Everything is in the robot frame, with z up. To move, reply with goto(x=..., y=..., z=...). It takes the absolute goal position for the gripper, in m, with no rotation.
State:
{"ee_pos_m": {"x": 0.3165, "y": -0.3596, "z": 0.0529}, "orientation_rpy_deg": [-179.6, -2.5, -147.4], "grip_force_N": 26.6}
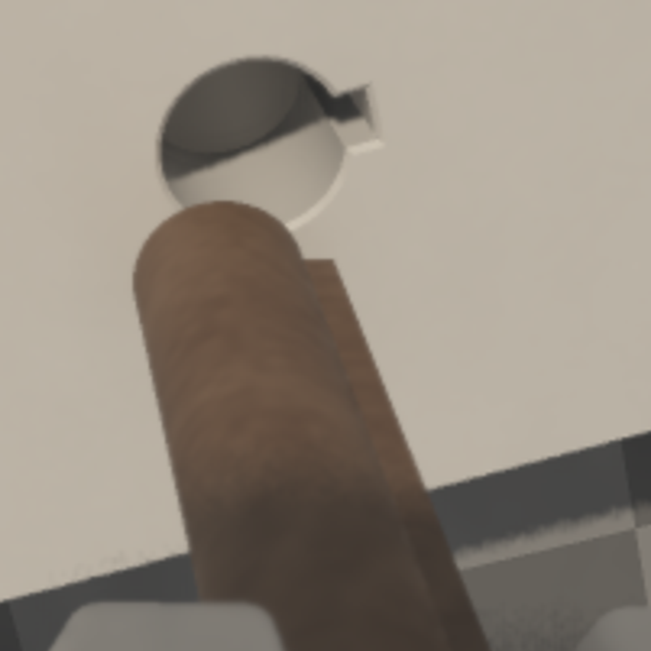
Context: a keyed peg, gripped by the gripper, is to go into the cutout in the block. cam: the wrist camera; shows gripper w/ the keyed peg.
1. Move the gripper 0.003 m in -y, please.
goto(x=0.3165, y=-0.3626, z=0.0529)
